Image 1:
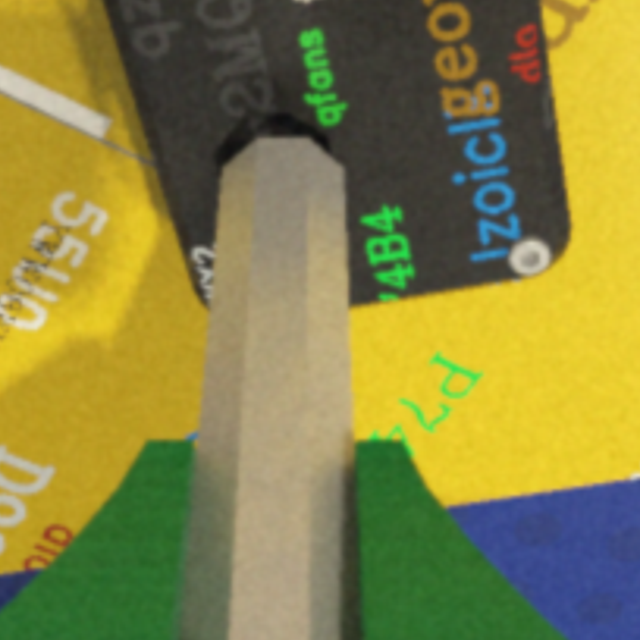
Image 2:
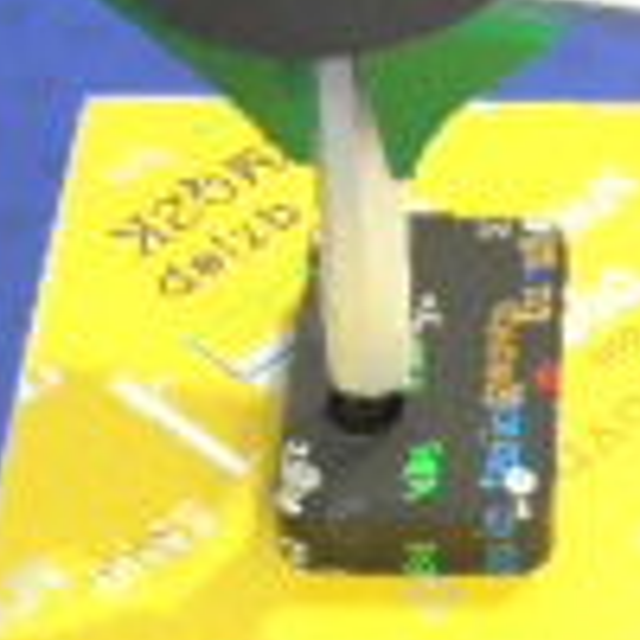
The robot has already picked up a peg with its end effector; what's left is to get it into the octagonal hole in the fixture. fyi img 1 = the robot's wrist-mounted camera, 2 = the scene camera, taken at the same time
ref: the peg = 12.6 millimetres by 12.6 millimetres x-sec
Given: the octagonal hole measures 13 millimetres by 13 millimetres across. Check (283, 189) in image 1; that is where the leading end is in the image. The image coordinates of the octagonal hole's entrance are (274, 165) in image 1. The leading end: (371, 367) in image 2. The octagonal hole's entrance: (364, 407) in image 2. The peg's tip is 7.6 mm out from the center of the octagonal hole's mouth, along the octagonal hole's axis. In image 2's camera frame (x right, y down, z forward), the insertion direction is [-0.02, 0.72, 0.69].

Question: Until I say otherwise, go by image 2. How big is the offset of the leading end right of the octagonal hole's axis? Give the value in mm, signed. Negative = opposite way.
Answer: 2

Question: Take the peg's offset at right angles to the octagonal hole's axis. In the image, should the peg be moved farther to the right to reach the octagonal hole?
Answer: No

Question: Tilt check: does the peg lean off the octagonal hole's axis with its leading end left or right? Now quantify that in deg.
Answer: 0.0°

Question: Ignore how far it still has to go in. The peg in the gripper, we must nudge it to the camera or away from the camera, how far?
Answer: To the camera, 1 mm.
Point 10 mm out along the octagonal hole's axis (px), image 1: (273, 216)
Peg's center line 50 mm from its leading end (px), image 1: (274, 543)
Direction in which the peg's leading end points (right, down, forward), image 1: [0.00, -0.53, 0.85]
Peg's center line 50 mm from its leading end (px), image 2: (353, 125)
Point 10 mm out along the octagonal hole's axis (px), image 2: (361, 362)
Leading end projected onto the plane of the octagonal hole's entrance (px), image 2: (374, 400)
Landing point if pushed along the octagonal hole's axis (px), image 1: (284, 152)
